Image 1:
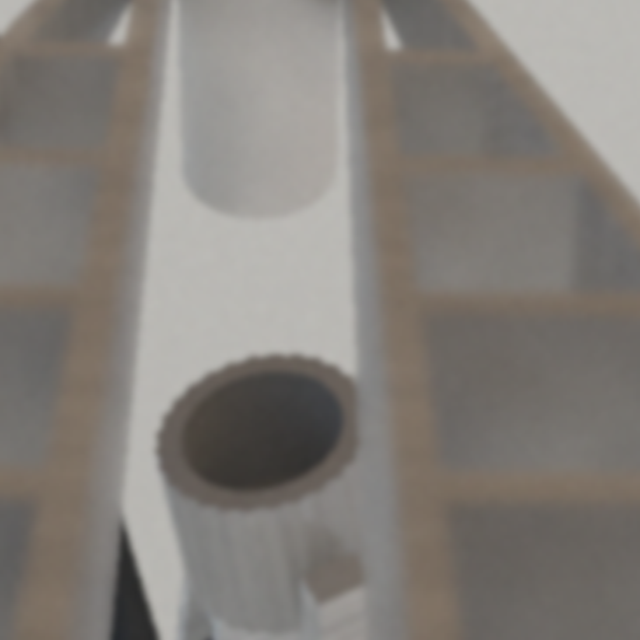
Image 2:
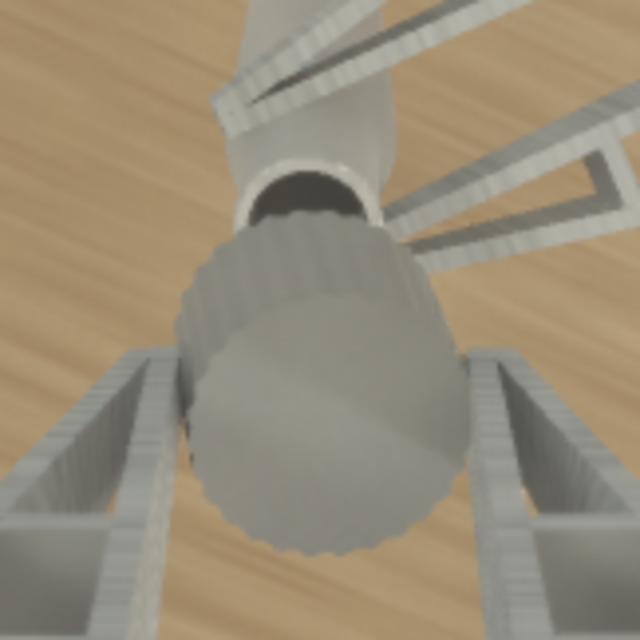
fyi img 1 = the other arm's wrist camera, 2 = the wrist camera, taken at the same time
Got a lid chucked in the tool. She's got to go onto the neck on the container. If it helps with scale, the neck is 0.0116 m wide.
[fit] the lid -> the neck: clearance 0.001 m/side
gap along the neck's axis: 27.5 mm
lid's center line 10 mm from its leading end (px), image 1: (281, 516)
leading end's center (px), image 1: (262, 429)
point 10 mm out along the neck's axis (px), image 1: (259, 268)
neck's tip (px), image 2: (307, 230)
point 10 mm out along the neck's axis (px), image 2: (306, 264)
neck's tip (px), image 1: (259, 169)

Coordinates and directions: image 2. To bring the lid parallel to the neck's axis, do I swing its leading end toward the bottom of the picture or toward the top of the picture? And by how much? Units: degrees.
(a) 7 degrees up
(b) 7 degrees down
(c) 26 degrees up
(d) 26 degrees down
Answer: b

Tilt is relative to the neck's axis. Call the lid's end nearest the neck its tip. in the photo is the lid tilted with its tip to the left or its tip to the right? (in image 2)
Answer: left

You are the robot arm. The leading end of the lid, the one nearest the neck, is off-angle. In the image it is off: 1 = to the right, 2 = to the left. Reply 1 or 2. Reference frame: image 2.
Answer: 2
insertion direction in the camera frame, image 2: [-0.06, -0.24, 0.97]
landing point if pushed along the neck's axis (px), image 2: (311, 232)
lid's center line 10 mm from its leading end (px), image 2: (325, 400)
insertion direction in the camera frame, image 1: [0.04, -0.85, -0.52]
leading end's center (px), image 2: (308, 335)
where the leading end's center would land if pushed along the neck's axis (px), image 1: (262, 170)

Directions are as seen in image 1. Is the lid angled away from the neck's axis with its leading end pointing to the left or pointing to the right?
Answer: left

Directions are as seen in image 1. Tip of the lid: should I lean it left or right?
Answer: Right.
